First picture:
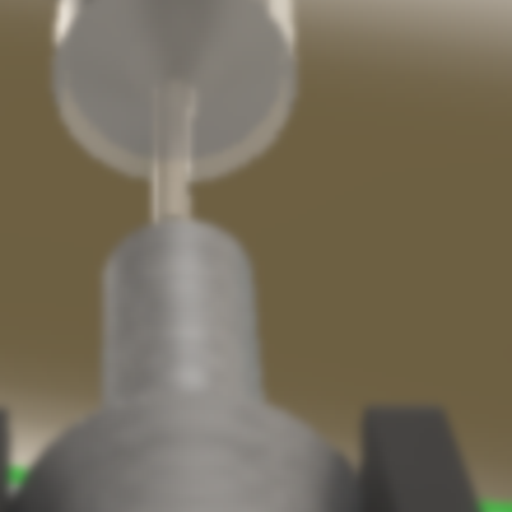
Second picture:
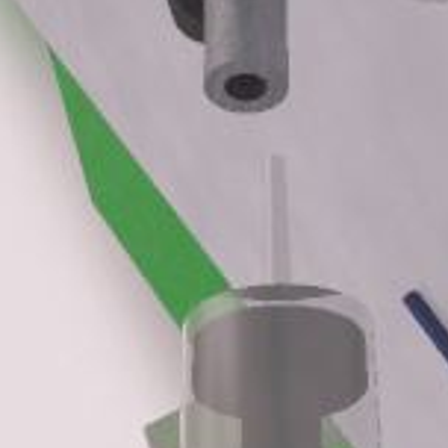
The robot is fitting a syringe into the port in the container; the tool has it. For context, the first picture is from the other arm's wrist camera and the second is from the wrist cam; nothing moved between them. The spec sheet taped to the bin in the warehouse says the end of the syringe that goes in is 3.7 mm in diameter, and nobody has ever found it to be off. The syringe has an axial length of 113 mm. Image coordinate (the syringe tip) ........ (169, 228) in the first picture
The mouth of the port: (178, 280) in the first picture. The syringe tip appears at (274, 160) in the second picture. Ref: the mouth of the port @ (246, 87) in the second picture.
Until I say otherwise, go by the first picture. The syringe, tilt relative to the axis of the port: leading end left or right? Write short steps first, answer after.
Leading end at (169, 228)
30 mm back along its center line: (174, 53)
If it were straight, that would be at (164, 47)
The difference has a component of 10.2 px right
At about 10.05 px/mm, that's 10.2 / 10.05 = 1.0 mm
Its back end leans asin(1.0 / 30) = 2° that way, so its leading end points left
So: left

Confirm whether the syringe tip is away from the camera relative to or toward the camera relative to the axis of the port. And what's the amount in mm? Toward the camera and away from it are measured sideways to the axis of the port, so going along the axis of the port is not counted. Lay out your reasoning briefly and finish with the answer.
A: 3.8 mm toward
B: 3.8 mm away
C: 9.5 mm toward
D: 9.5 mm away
The first picture: leading end at (169, 228), port at (178, 280)
The second picture: leading end at (274, 160), port at (246, 87)
Let g be the gap along the axis, d the offset away from the first picture's camera, and s the offset to the right in the first picture
s ≈ -0.6 mm
In the first picture it looks 4.4 mm out along the axis: 0.61 g - 0.79 d = 4.4
In the second picture it looks 9.5 mm out along the axis: 0.78 g + 0.12 d + 0.62 s = 9.5
Solving: g = 12.1 mm, d = 3.8 mm
So: B
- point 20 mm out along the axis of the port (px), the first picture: (173, 139)
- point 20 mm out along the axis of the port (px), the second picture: (245, 209)
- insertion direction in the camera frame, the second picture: [-0.01, -0.87, 0.49]
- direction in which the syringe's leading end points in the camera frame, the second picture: [-0.02, -0.89, 0.46]
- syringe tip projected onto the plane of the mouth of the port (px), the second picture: (273, 88)
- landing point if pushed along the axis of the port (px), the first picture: (172, 318)
